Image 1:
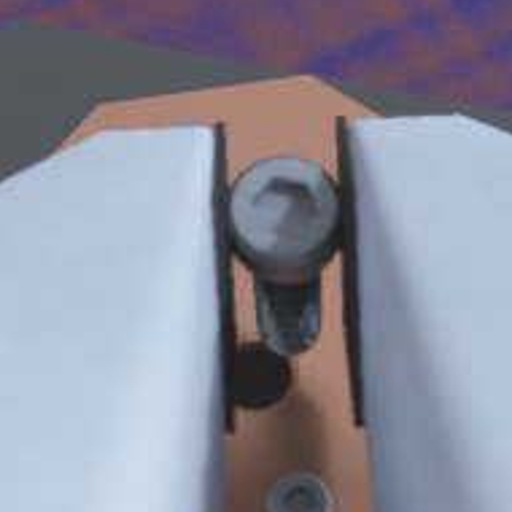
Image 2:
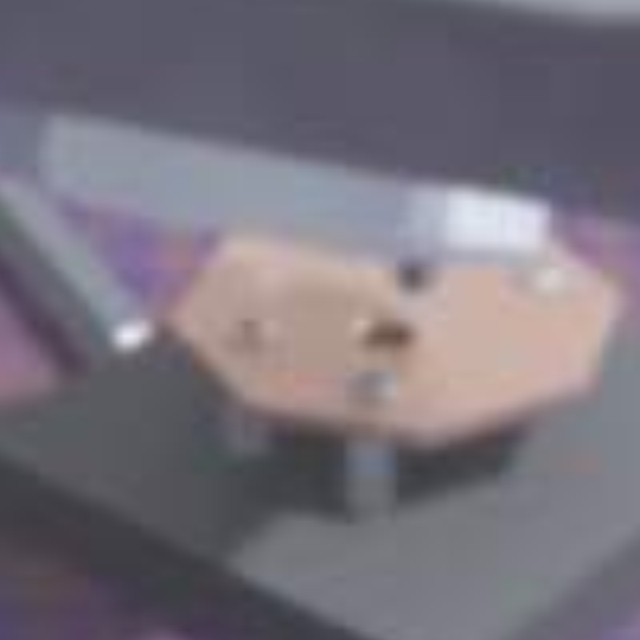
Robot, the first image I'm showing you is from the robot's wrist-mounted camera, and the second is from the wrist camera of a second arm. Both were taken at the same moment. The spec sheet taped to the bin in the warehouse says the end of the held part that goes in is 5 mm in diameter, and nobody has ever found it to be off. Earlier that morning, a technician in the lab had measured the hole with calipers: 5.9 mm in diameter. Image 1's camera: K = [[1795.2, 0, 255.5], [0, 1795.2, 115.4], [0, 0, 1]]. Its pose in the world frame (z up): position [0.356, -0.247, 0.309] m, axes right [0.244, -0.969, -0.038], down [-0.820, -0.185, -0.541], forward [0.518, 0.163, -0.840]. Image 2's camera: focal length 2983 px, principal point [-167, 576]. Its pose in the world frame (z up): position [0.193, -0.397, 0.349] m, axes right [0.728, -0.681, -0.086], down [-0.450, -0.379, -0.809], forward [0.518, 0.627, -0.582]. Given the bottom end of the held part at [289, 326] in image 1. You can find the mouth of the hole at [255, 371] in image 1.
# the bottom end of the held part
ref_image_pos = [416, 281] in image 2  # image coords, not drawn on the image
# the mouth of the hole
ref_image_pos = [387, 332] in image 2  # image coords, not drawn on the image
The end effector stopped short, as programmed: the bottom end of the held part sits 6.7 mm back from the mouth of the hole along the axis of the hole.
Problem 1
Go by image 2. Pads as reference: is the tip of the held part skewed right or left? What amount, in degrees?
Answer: Unclear from this view: somewhere between 59° left and 24° right. A closer look or another angle would help.
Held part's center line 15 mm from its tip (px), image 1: [286, 254]
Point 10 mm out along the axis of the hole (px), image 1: [250, 314]
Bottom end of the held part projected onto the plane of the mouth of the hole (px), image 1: [291, 364]
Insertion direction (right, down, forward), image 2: [0.09, 0.81, 0.58]
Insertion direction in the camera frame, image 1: [0.04, 0.54, 0.84]
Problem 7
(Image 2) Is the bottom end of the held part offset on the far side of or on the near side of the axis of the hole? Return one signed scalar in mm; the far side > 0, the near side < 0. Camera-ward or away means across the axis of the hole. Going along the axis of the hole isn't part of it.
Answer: -0.6
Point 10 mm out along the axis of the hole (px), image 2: [389, 250]
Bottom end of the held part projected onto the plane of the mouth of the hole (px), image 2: [414, 335]
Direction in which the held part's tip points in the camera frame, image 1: [0.03, 0.43, 0.90]
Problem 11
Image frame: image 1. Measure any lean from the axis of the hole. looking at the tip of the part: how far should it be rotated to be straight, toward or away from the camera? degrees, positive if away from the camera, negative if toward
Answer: -7°
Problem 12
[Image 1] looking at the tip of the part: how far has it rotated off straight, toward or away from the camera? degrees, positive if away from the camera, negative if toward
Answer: +7°
